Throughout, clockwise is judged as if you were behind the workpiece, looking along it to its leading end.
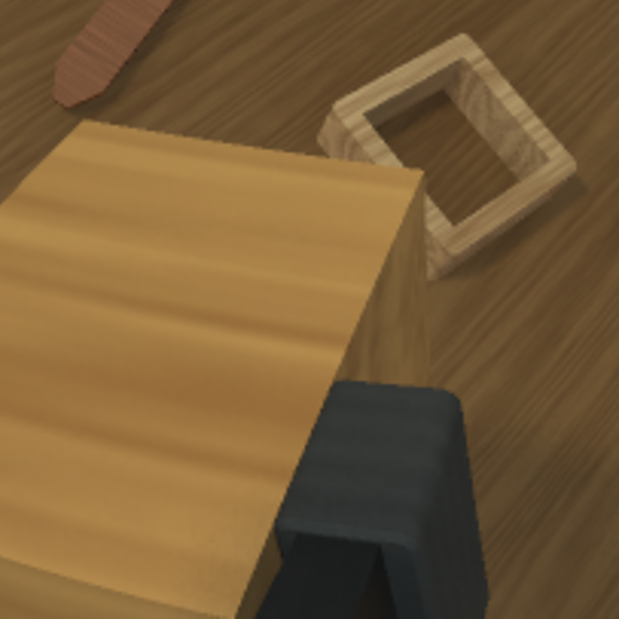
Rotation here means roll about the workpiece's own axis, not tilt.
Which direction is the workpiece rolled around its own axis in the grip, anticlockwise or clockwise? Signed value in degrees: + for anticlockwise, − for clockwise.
-4
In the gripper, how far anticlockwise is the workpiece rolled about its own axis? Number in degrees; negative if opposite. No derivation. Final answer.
-4
